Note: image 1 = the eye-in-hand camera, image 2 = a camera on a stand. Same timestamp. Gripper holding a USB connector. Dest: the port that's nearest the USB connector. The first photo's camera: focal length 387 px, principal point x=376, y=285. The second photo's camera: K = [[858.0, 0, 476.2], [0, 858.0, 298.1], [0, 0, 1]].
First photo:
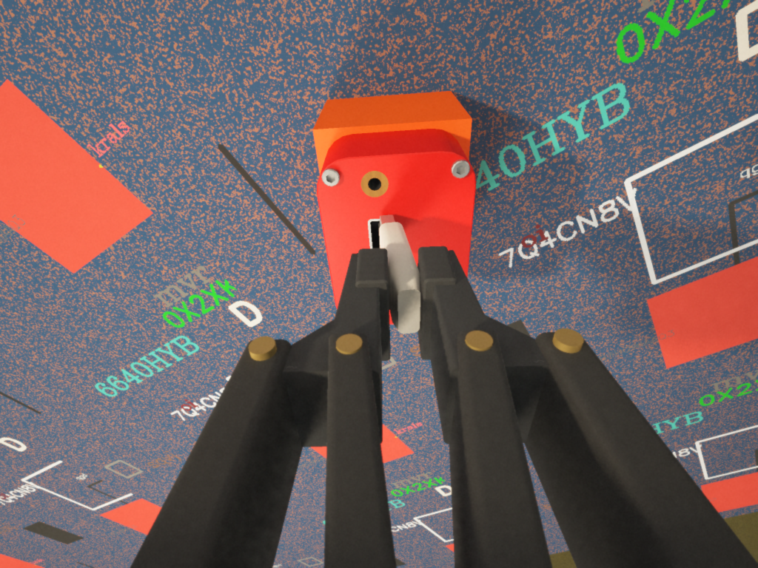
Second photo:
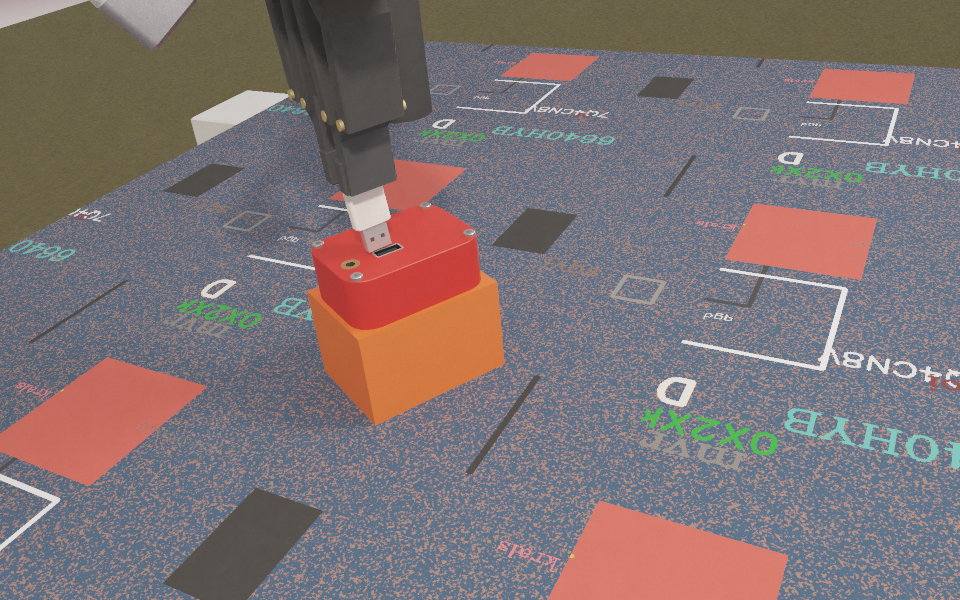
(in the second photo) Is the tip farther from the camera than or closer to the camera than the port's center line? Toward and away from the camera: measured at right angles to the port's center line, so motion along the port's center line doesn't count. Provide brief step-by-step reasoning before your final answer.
The second photo: tip at x=378, y=247, port at x=387, y=250
The first photo: tip at x=386, y=231, port at x=378, y=236
Let g be the gap along the axis, d the offset away from the second photo's camera, and s the offset to the right in the second photo
s ≈ -3.8 mm
In the second photo it looks 2.1 mm out along the axis: 0.89 g + 0.46 d = 2.1
In the first photo it looks 2.8 mm across the axis (right is positive): 0.94 d - 0.35 s = 2.8
Solving: g = 1.6 mm, d = 1.6 mm
So: Farther

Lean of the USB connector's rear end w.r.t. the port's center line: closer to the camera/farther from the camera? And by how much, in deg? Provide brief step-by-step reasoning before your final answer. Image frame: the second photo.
If it were straight, the USB connector would be seen about 63° from end-on
It's seen about 67° from end-on
Its rear end leans 67 - 63 = 4° farther from the camera, so its tip points closer to the camera
So: 4° farther

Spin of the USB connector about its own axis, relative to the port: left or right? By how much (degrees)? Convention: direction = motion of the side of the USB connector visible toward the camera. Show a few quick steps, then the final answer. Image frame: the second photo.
Across its tip, its midline runs from x=367, y=252 to x=390, y=242
Matched to the port, that would run from x=367, y=252 to x=389, y=242
So it's rolled about 2° left
So: 2° left

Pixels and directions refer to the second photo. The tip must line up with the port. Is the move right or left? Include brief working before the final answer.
Tip at x=378, y=247, port at x=387, y=250
Gap along the axis ≈ 1.6 mm
Pushed straight in, it lands at x=379, y=250
Its miss has a component of 8.4 px left
Scale that way ≈ 2.19 px/mm
Offset = 8.4 / 2.19 = 3.8 mm
So: Right
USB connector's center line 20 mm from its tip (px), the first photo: x=394, y=260
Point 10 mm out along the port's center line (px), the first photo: x=378, y=252
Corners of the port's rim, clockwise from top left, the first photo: x=370, y=221, x=384, y=220, x=386, y=251, x=372, y=252
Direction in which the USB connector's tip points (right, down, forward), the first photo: [-0.09, -0.55, 0.83]
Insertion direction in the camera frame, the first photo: [0.00, -0.60, 0.80]
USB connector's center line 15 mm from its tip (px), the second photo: x=370, y=217
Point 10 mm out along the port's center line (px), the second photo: x=384, y=230
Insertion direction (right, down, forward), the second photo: [0.09, 0.85, 0.52]
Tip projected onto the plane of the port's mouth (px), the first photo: x=386, y=229

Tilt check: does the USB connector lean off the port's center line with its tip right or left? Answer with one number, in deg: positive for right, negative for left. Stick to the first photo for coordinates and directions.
-6

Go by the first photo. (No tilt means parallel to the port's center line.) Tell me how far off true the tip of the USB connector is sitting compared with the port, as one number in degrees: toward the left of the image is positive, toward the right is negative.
6°

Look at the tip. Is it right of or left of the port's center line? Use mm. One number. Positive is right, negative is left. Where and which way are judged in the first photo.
2.9
